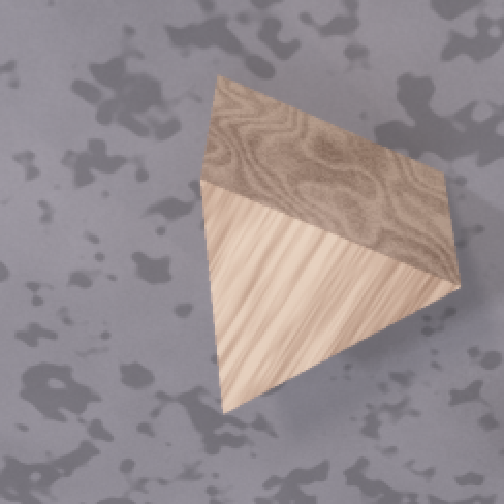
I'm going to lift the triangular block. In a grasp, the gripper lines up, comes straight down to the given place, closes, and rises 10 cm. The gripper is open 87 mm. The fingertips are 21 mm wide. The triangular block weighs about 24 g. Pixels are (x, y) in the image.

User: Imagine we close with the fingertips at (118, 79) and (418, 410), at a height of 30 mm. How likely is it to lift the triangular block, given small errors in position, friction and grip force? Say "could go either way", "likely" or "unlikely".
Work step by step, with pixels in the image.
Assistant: Way in: clear.
The fingers overlap it by 6 mm from their tips.
Width at the pads: 42 mm
Once gripped, the pads press on it head-on.
Weight: about 24 g
Center of mass: (297, 237), 4 mm horizontally from the middle of where it's gripped
The pads can hold that.
Answer: likely
